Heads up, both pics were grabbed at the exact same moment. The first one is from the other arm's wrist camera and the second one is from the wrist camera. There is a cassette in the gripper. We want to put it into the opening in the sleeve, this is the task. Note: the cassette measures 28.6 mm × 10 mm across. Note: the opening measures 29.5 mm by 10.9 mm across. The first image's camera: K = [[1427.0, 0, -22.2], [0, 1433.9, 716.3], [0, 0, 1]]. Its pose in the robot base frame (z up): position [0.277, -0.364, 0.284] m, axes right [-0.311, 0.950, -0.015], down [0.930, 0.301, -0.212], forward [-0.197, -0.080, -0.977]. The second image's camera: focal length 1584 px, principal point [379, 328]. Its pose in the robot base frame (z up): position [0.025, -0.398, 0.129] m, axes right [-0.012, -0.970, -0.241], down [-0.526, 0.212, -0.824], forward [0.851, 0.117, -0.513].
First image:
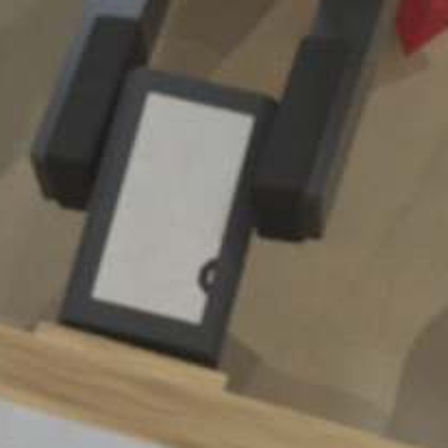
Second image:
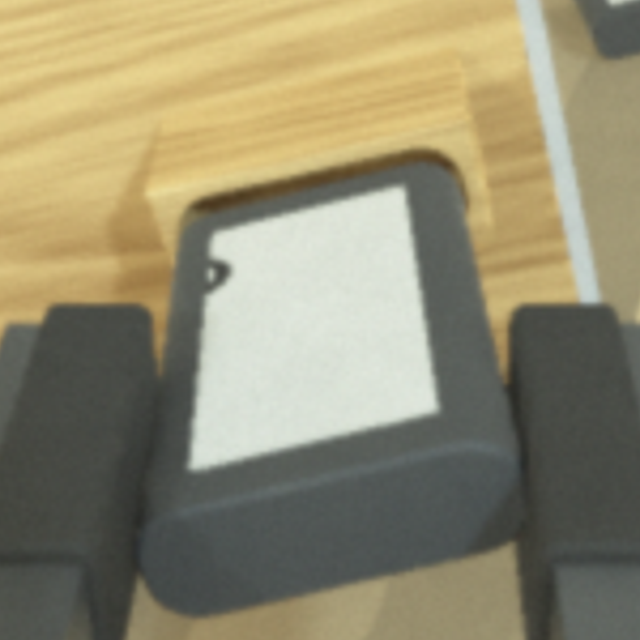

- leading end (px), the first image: [135, 350]
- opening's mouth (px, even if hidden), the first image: [129, 365]
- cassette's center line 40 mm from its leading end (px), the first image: [191, 143]
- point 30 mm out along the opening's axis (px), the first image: [179, 213]
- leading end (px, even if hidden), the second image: [320, 233]
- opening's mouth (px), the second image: [322, 219]
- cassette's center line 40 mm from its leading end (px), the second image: [329, 462]
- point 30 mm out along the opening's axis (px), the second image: [315, 386]
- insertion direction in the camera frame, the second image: [-0.01, -0.53, 0.85]
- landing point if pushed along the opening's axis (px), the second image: [321, 218]
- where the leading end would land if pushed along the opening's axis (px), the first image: [130, 365]

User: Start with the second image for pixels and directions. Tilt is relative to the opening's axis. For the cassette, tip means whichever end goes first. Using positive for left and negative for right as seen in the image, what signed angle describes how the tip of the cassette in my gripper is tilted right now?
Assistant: 2°

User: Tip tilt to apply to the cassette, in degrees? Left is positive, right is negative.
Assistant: -2°

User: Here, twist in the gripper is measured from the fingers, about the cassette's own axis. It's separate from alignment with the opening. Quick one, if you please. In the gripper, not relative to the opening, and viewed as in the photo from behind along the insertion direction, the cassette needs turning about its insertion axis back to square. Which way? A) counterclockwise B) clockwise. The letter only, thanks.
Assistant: B

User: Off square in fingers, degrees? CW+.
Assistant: -14°

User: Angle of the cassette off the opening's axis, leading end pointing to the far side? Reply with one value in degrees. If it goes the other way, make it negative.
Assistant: 2

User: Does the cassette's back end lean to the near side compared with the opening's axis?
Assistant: yes

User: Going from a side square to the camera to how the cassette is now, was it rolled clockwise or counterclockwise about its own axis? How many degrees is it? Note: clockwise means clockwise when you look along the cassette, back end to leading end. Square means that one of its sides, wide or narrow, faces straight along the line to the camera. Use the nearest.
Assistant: counterclockwise, 13°
